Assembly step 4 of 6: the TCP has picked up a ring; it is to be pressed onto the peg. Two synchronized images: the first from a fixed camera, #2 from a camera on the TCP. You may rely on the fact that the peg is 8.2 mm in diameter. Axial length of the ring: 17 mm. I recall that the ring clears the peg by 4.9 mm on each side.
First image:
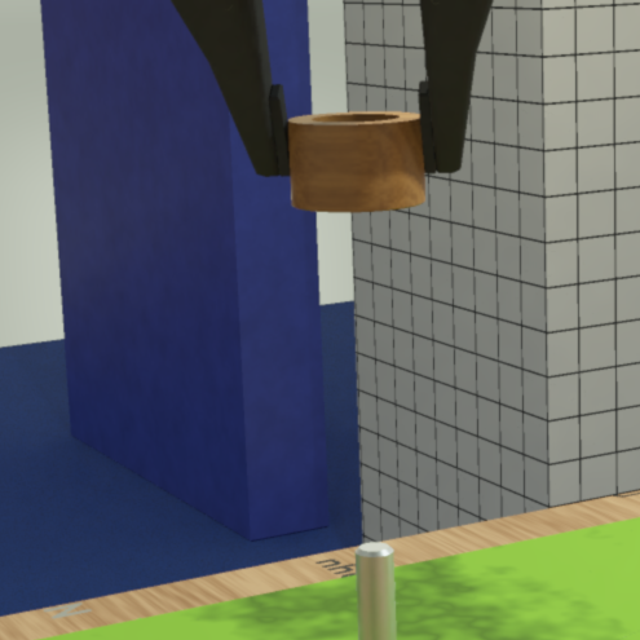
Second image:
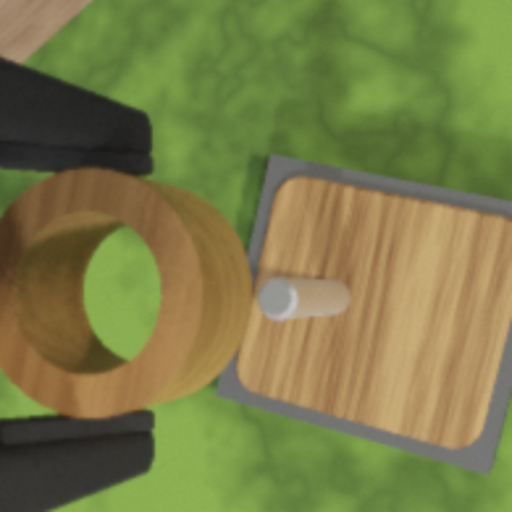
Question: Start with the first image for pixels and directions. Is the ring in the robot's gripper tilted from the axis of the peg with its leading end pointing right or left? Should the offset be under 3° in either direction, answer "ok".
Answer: ok
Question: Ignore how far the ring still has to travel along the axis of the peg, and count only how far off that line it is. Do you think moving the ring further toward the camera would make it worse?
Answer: No
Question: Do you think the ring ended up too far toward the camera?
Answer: No
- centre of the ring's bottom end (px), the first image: [358, 203]
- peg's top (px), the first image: [374, 546]
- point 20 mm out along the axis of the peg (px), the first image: [370, 455]
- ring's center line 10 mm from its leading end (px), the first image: [356, 154]
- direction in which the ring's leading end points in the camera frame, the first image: [0.03, 0.97, 0.23]
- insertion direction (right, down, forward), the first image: [0.03, 0.97, 0.23]
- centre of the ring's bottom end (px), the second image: [148, 292]
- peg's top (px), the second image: [275, 298]
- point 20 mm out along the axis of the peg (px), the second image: [243, 299]
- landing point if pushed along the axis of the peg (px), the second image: [299, 291]
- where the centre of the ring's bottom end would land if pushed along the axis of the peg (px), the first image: [370, 540]
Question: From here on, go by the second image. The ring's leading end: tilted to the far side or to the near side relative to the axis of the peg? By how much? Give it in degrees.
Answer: 0°
